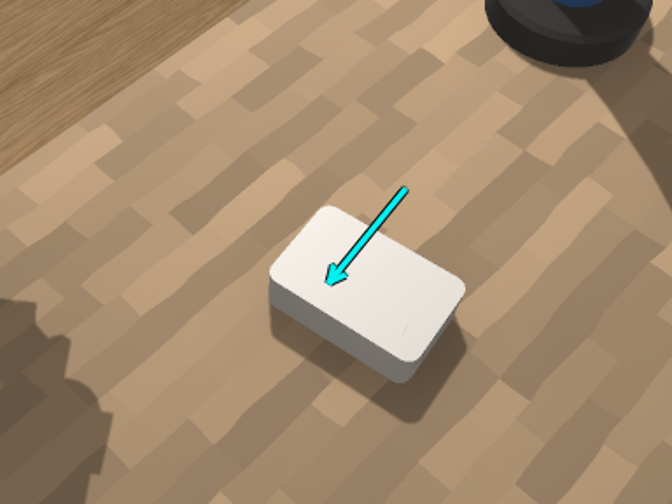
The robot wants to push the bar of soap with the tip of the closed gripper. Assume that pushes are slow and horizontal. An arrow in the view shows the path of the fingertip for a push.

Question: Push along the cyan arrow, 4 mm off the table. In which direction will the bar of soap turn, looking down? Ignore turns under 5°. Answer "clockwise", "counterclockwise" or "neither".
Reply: counterclockwise
